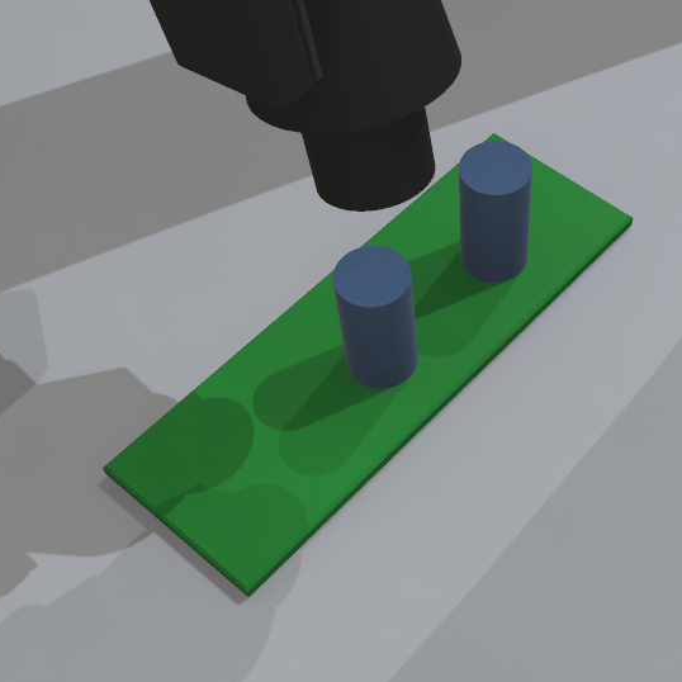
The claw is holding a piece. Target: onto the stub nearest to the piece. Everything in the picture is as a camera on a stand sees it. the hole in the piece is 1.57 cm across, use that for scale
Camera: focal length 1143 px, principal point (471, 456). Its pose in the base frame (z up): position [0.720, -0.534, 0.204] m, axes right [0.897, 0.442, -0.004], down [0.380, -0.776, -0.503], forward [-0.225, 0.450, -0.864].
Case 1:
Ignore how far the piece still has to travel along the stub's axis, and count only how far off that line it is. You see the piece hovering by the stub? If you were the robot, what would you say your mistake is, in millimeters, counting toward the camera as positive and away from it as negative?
+0.9 mm
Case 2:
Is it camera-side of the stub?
Yes.
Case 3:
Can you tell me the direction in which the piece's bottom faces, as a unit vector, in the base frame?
[0.21, -0.15, -0.97]
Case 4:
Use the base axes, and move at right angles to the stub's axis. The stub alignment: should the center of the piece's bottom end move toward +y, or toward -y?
-y
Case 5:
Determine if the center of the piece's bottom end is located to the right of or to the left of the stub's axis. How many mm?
2.8 mm right
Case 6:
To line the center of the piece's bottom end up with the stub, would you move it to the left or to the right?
left
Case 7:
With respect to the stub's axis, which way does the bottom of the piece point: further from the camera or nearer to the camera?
nearer
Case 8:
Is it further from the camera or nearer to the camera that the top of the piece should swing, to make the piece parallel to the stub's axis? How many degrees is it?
14° nearer
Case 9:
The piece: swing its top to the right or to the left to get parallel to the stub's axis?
right
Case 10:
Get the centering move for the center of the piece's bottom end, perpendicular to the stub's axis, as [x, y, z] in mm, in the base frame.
[-2.8, -0.8, 0.0]
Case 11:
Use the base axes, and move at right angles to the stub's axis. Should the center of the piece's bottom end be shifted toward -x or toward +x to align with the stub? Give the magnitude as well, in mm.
2.8 mm -x
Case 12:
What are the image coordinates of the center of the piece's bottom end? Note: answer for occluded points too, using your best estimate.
(375, 176)
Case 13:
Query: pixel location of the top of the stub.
(371, 275)
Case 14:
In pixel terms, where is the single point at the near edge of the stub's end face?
(375, 307)
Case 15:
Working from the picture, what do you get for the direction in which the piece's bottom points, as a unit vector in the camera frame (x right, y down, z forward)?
[0.13, 0.68, 0.72]
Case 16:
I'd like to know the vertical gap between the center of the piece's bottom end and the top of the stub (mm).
27.1
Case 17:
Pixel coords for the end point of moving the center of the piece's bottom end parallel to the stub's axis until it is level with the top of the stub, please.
(386, 277)
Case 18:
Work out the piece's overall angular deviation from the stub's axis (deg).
15
